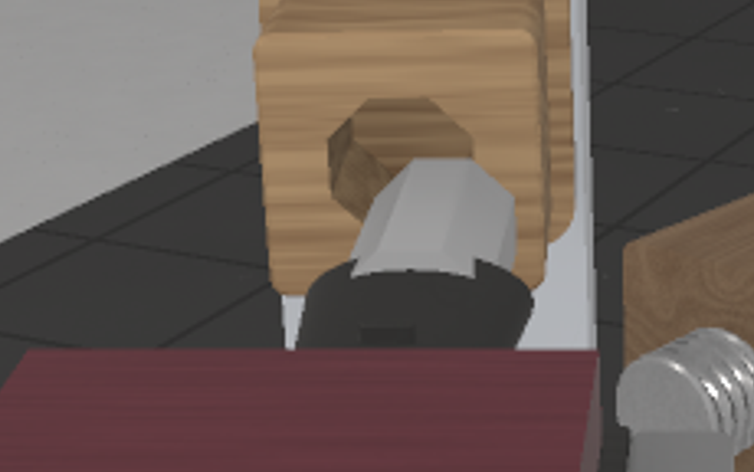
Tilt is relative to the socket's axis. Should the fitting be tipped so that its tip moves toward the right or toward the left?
Its tip should move toward the left.
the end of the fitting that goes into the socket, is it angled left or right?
right
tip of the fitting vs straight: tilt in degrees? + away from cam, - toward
-4°
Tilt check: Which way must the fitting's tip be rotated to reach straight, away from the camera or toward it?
The tip must be rotated 4° away from the camera.
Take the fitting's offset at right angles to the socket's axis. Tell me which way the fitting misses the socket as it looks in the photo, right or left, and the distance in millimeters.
Right, 4.6 millimeters
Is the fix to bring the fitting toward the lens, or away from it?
Toward the lens, 2.4 mm.
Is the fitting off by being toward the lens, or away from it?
Away from the lens, 2.4 mm.
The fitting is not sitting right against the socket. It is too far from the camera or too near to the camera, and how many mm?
Too far from the camera, by 2.4 mm.
